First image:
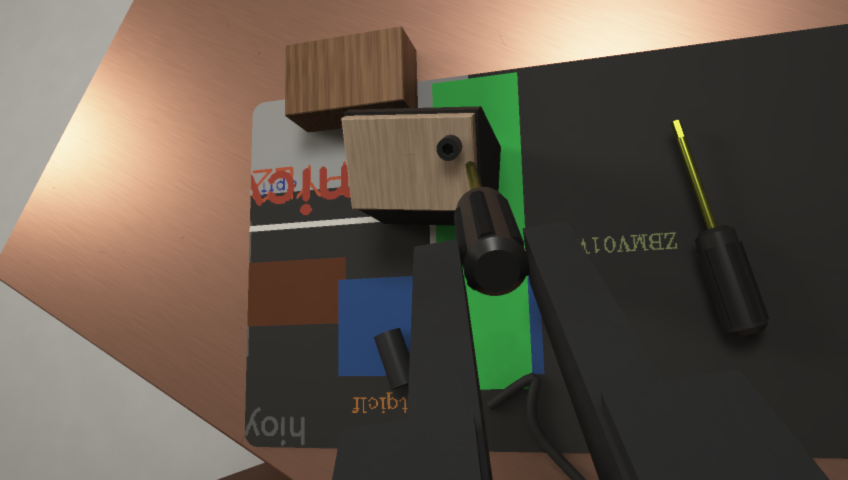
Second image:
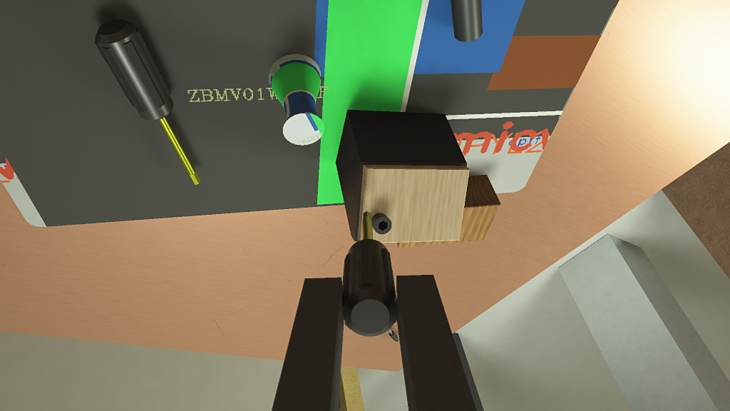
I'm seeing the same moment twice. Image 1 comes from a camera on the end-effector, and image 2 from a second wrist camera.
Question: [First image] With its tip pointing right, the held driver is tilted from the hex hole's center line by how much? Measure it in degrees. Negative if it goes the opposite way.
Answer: -15
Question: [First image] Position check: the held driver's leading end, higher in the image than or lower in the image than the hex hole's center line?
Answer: lower
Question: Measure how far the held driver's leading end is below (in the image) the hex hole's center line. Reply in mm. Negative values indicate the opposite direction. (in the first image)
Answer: 7
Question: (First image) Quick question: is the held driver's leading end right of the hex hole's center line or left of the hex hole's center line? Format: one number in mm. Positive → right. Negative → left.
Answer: 12
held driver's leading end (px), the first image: (470, 165)
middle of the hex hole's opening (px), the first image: (447, 149)
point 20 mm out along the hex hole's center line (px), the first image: (437, 160)
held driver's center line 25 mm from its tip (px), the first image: (474, 181)
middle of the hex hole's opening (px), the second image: (383, 225)
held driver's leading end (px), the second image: (367, 215)
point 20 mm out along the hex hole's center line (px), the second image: (393, 238)
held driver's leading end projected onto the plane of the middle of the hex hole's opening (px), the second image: (366, 214)
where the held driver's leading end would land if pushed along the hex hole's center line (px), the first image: (471, 164)
